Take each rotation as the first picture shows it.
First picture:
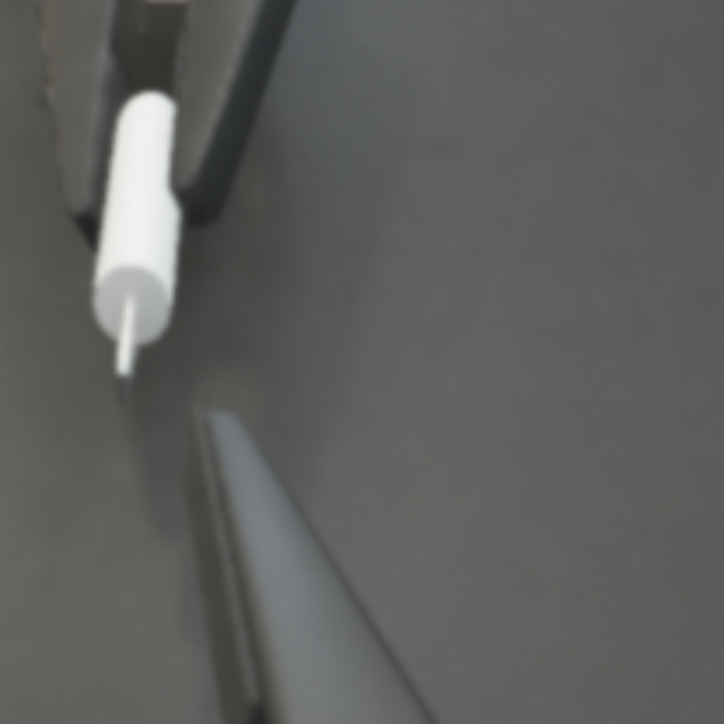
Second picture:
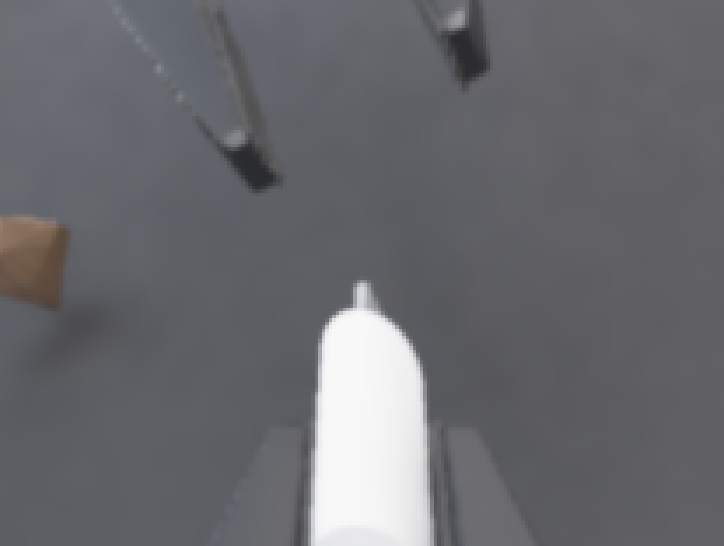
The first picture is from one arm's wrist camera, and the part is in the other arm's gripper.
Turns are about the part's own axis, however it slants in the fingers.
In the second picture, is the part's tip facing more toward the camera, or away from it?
away
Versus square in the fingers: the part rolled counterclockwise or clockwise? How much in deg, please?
clockwise, 21°
